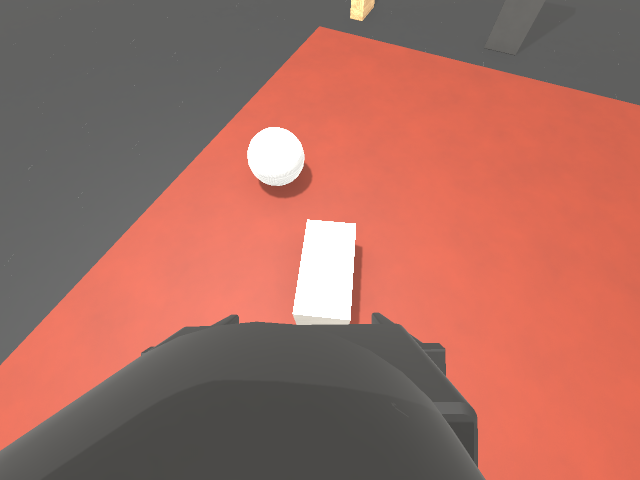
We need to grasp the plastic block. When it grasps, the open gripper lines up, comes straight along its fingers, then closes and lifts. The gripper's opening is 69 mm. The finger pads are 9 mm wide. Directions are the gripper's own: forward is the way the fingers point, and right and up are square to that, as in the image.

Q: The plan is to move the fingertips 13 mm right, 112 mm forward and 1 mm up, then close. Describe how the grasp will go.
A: The fingers miss it, and close on air.

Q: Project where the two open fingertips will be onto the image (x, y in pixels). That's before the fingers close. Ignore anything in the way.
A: [288, 283] and [365, 282]

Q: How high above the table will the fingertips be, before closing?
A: 52 mm

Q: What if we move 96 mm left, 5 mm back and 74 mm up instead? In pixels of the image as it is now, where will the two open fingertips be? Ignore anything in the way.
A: [41, 182] and [178, 179]

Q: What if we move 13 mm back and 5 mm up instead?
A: [231, 320] and [375, 318]

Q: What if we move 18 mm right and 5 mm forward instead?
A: [275, 319] and [403, 317]

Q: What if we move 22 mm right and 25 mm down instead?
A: [282, 369] and [414, 367]

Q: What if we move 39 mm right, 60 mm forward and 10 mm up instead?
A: [316, 283] and [412, 282]

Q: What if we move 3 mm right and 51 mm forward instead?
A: [264, 300] and [363, 299]

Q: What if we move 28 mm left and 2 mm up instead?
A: [184, 319] and [316, 318]
